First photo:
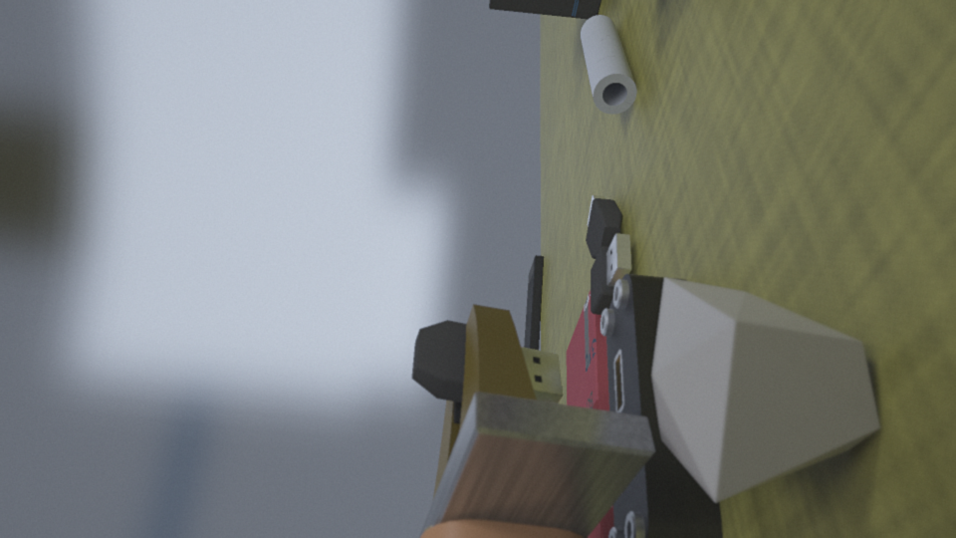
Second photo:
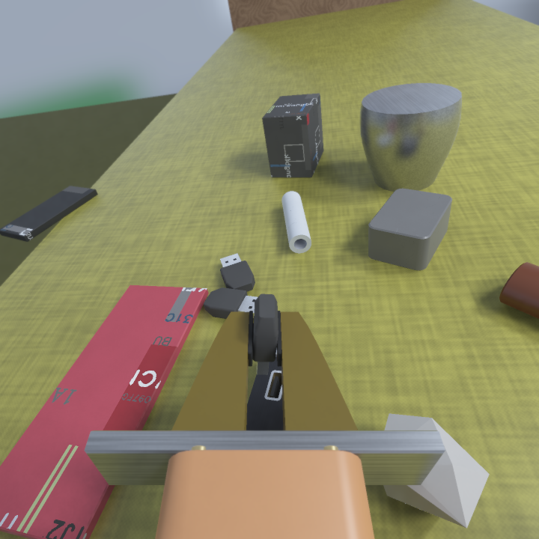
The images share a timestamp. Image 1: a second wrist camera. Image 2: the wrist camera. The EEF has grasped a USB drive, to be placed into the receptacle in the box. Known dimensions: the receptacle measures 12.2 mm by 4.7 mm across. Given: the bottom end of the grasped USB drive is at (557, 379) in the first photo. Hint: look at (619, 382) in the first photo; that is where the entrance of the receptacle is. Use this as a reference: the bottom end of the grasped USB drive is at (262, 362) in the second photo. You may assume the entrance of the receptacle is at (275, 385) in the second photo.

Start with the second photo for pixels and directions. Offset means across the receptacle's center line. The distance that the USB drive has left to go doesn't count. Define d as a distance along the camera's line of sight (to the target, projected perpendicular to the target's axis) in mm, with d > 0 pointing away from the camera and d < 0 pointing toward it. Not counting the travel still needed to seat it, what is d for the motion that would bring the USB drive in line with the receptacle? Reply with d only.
-2.7
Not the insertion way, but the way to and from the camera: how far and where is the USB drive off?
2.7 mm too far from the camera
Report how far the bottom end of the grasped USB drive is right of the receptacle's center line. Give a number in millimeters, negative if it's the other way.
-3.2
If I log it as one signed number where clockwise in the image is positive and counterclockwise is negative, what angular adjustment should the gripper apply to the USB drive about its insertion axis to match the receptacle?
14°
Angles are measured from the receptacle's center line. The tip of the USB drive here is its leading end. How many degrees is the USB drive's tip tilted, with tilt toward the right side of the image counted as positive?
-11°
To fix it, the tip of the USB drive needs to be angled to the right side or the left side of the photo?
It needs to be angled to the right side.
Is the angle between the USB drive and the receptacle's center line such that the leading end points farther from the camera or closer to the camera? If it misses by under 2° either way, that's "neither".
Farther
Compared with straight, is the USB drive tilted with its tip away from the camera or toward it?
It's tilted with its tip away from the camera.
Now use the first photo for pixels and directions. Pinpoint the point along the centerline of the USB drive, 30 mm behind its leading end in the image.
(430, 355)
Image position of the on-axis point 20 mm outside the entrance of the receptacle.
(530, 373)
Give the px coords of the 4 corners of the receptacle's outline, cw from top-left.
(620, 353), (623, 404), (617, 412), (615, 362)
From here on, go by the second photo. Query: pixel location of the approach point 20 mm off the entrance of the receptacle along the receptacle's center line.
(268, 354)
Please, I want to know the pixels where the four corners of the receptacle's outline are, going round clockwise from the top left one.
(273, 372), (284, 373), (278, 398), (267, 397)
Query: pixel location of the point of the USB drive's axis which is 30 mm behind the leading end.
(266, 311)
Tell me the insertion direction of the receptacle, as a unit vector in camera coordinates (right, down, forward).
[0.15, 0.76, 0.63]
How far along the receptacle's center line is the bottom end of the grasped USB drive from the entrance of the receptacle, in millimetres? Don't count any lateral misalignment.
13.2 mm
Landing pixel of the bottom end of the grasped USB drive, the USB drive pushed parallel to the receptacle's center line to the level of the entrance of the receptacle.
(267, 381)
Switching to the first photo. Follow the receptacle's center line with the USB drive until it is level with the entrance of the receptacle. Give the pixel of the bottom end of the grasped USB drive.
(614, 385)
